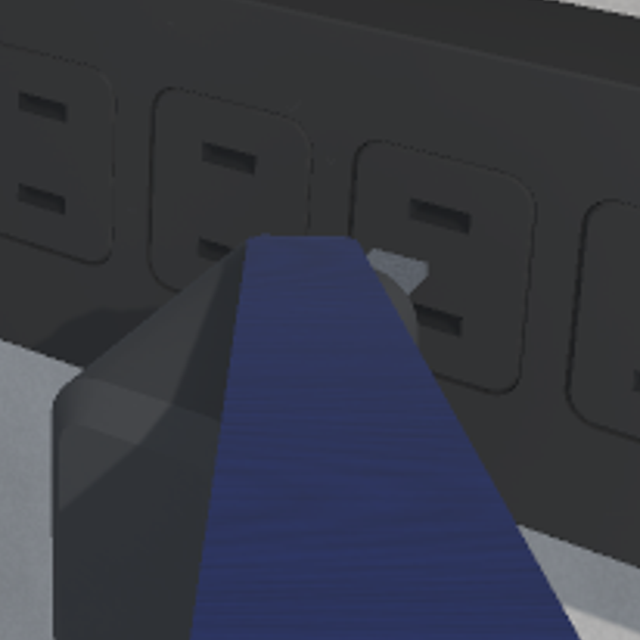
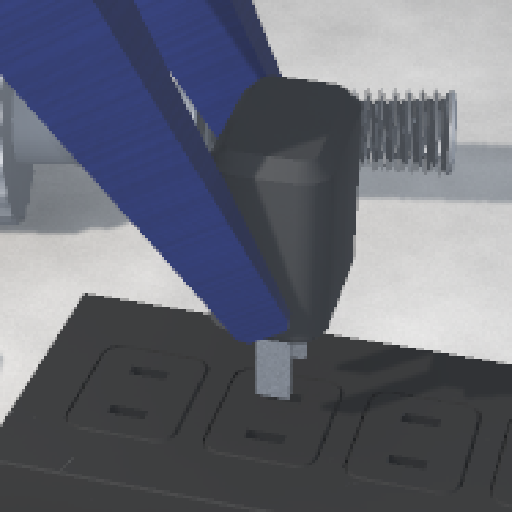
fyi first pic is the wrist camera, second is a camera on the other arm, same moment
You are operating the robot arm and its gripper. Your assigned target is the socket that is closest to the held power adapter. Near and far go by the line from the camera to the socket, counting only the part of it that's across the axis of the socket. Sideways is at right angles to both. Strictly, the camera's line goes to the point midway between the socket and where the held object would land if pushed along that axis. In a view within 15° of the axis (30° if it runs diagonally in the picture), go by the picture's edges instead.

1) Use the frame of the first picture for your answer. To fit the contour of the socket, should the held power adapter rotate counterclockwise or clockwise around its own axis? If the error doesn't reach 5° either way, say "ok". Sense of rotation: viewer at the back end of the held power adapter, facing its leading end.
ok
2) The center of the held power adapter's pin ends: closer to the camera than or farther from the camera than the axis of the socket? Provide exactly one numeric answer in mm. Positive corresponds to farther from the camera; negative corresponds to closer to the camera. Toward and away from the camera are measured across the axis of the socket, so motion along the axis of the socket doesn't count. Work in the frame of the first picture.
2.2
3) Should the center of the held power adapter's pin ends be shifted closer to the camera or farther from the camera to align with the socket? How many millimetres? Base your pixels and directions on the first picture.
2.2 mm closer
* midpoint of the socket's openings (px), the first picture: [435, 267]
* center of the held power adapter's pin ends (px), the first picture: [399, 313]
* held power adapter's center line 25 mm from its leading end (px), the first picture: [293, 423]
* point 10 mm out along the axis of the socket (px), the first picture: [399, 305]
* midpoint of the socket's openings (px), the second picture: [274, 416]
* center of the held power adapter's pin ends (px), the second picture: [281, 375]
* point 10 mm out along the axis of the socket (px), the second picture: [274, 373]
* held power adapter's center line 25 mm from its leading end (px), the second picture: [284, 262]
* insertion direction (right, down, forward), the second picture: [-0.02, 0.75, 0.66]
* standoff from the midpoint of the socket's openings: 8.1 mm
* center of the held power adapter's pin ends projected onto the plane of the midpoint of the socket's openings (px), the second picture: [281, 409]
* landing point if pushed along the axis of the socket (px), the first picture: [427, 283]
